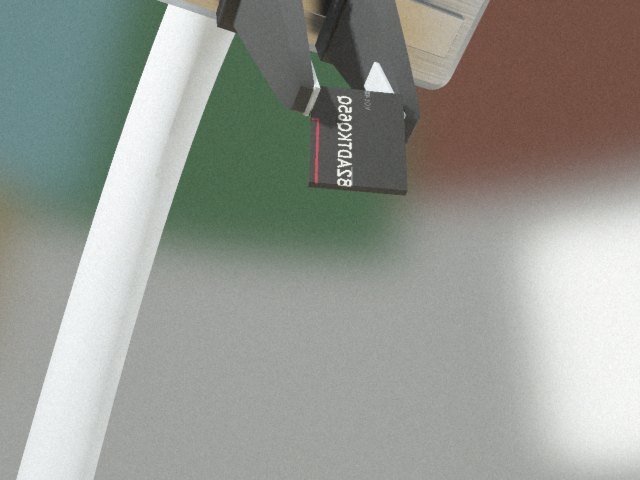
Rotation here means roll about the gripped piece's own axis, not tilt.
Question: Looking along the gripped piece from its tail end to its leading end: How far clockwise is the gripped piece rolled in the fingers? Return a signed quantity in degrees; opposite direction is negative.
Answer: 16
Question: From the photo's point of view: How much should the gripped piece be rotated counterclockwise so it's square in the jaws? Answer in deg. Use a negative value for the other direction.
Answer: -16
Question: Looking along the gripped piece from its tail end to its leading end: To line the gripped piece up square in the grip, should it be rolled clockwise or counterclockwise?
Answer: Counterclockwise
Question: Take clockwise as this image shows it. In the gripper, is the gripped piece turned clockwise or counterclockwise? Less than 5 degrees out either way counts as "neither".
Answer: Counterclockwise
